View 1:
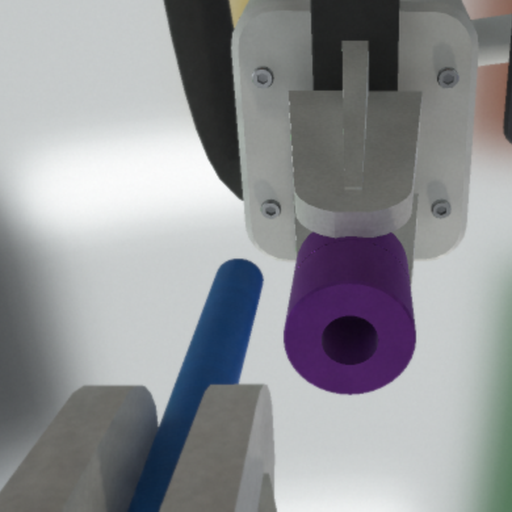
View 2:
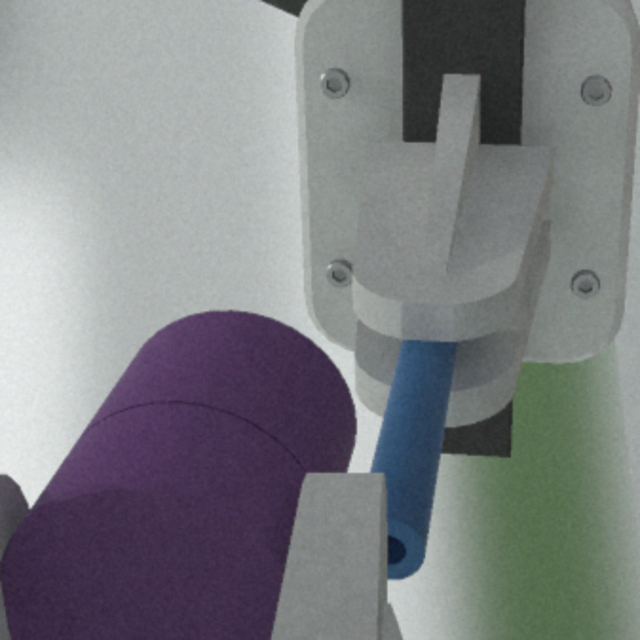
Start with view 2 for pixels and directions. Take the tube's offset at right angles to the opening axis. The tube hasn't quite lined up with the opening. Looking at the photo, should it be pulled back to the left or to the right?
It should be pulled back to the left.
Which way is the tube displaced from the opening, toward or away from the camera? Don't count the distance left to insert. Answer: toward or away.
away
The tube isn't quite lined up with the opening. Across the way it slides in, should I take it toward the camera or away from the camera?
toward
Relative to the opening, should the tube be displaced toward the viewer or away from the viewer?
Toward the viewer
